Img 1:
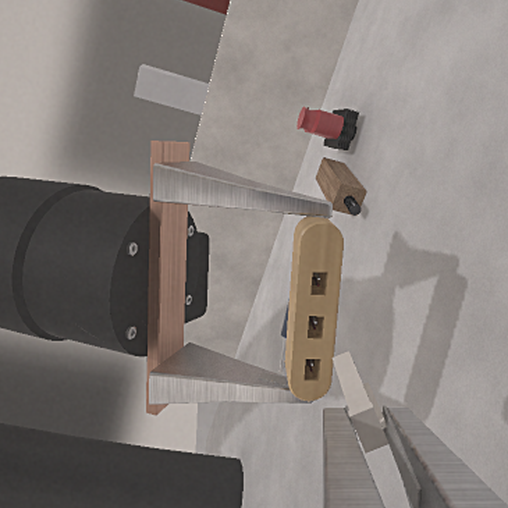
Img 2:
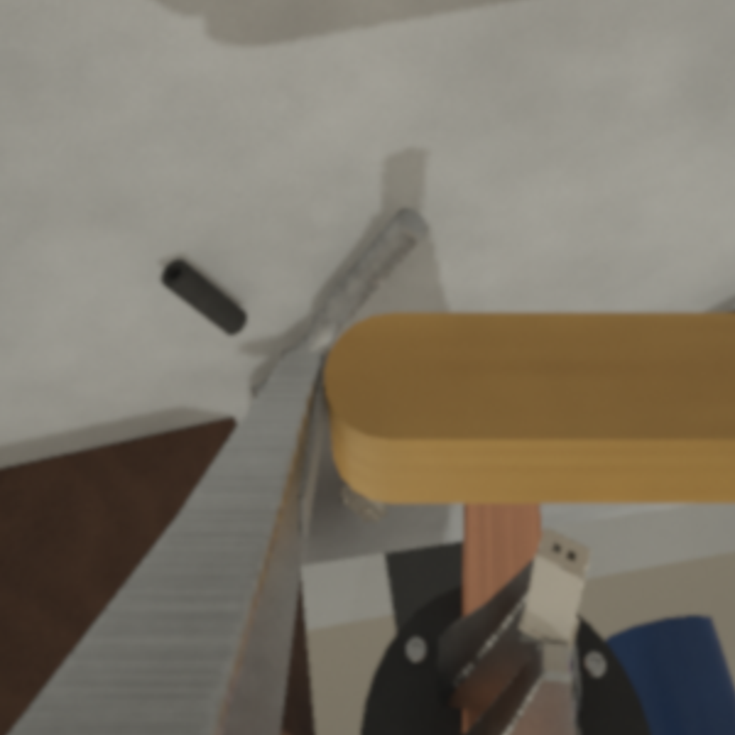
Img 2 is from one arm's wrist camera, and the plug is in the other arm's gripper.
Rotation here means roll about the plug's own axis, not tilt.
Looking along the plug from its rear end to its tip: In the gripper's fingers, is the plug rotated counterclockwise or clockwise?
Counterclockwise
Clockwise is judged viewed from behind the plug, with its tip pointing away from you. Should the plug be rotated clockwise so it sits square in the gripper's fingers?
Yes
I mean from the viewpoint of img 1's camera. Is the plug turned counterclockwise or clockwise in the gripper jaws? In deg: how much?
Counterclockwise, 24 degrees
